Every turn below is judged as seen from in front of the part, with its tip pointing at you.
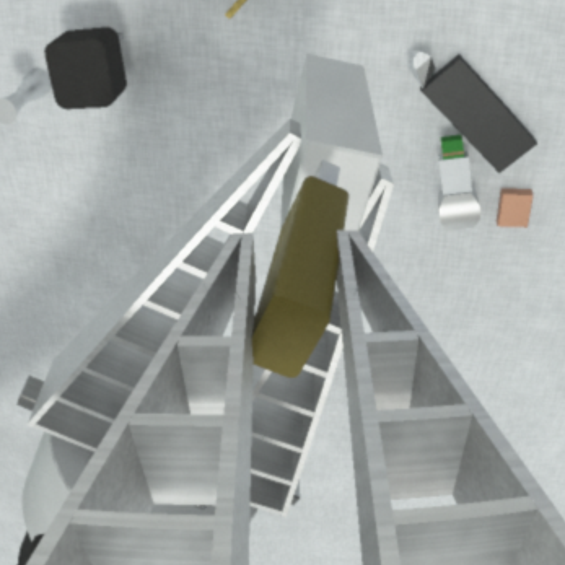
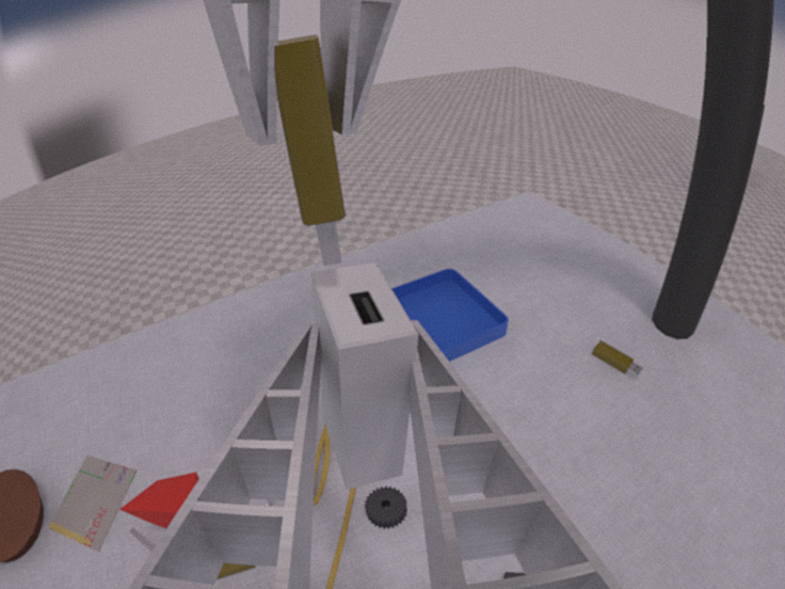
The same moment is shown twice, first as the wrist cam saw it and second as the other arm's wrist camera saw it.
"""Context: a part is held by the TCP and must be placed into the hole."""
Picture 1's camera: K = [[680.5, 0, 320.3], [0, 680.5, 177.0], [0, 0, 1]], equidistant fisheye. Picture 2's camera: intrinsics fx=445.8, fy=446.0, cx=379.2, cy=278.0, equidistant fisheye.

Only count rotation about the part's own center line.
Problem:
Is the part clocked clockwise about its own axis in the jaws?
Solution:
no

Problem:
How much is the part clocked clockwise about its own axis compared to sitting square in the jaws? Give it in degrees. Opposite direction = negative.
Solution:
-23

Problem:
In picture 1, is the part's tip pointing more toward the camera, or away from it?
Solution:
away
